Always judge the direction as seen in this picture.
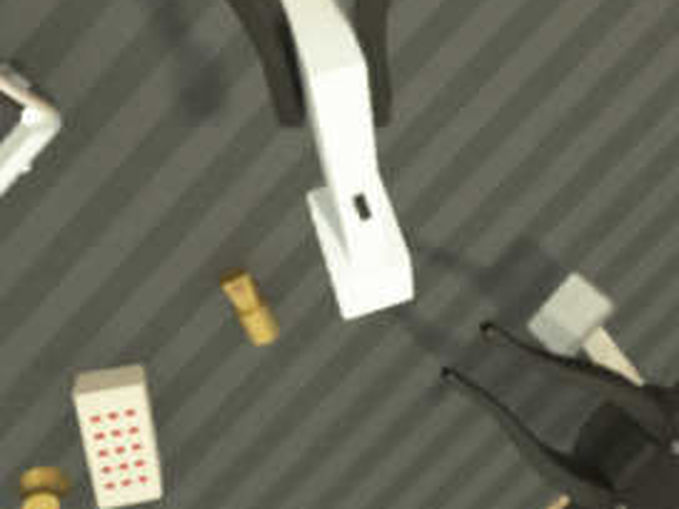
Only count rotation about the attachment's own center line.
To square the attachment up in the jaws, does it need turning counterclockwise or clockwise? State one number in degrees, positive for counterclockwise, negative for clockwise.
-19.7
